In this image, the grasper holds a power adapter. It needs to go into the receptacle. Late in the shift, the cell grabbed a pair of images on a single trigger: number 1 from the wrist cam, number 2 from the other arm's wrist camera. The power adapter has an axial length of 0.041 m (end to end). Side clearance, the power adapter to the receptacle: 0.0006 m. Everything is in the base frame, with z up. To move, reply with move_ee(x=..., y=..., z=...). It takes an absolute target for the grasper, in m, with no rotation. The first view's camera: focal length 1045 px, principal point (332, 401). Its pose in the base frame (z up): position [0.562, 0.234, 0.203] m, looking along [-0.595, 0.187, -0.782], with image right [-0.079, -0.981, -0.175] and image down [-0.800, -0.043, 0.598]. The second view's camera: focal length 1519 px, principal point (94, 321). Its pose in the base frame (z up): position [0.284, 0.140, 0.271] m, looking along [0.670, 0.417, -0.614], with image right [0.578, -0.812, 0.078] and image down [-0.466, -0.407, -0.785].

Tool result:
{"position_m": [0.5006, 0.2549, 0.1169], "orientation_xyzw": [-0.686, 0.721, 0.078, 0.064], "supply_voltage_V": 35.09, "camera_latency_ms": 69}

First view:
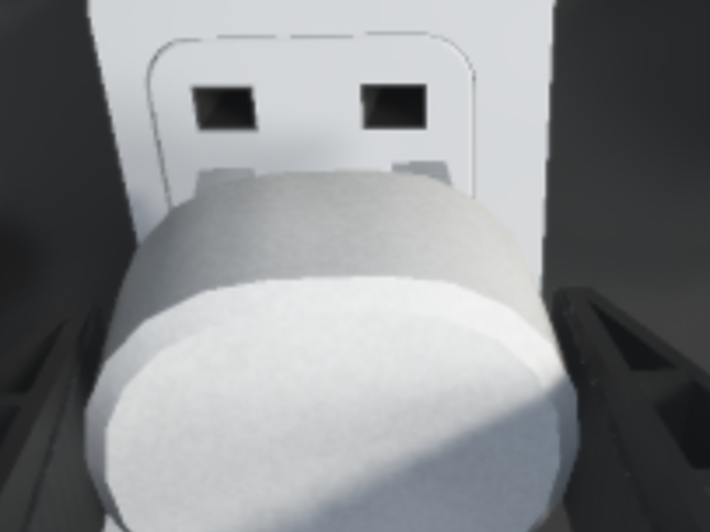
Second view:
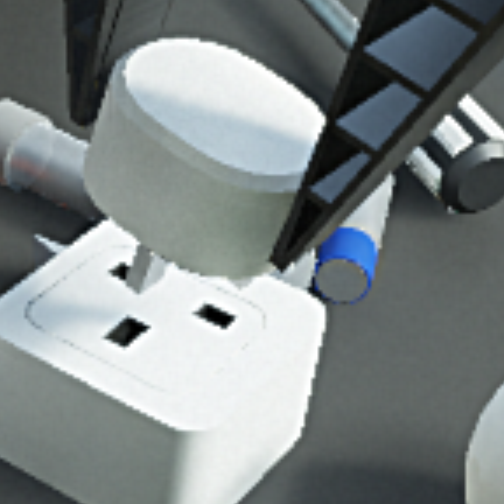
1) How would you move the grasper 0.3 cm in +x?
move_ee(x=0.5036, y=0.2549, z=0.1169)
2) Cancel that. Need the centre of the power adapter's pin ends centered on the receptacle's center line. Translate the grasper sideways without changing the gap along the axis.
move_ee(x=0.5032, y=0.2591, z=0.1169)
